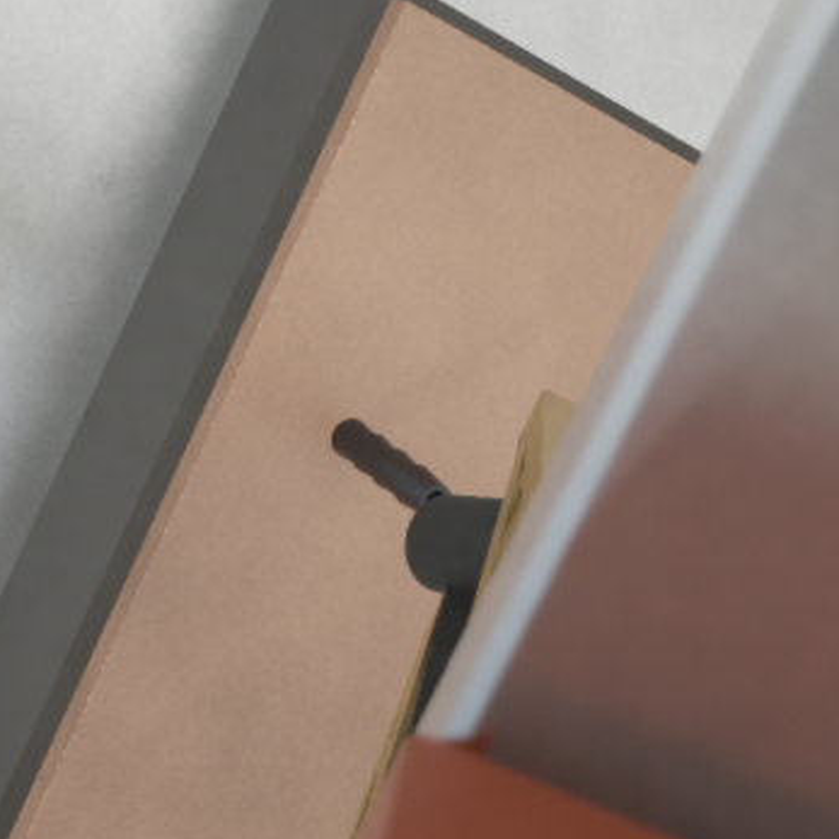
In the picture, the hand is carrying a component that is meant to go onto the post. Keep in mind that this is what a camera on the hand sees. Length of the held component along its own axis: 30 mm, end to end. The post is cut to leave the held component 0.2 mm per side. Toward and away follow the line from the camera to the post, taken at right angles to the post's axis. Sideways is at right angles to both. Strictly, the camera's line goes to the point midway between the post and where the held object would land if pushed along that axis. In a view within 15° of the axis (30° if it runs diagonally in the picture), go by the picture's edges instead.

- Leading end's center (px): (446, 543)
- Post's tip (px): (435, 502)
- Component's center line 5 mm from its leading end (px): (472, 546)
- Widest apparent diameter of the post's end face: 36 px
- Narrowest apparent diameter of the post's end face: 30 px
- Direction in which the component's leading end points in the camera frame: [-0.57, 0.04, 0.82]
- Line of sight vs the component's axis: 30.7°
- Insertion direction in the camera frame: [-0.50, -0.23, 0.83]
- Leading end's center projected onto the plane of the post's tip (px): (405, 511)
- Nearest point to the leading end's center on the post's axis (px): (478, 533)
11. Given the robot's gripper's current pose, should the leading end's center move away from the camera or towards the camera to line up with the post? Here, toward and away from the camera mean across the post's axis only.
Away
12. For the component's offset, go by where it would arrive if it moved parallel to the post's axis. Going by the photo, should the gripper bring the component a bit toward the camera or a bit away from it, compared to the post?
A bit away from the camera, 2.3 mm.
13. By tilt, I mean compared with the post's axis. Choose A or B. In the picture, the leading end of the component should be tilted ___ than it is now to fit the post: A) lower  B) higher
B
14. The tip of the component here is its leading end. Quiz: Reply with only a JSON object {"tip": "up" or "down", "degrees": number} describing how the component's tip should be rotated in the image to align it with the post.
{"tip": "up", "degrees": 15.2}
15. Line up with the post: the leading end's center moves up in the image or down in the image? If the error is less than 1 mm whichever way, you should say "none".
Up
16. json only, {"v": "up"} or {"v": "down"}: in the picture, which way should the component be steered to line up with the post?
{"v": "up"}
